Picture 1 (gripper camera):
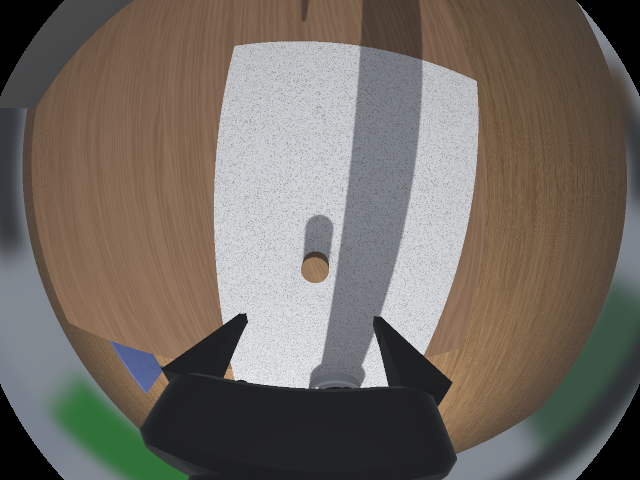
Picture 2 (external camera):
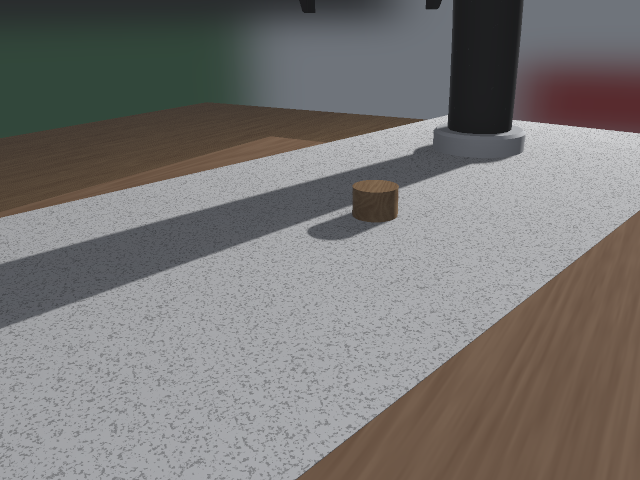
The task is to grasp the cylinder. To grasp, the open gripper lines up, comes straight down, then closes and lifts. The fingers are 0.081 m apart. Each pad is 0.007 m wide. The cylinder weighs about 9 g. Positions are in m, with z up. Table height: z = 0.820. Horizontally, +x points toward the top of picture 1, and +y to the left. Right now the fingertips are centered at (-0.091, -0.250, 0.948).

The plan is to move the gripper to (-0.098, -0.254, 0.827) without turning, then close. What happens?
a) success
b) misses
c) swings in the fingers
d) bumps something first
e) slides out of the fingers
a

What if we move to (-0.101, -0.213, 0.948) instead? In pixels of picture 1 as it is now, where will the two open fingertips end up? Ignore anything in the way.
(203, 323) and (314, 333)

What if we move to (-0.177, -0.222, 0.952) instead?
(234, 392) and (326, 401)
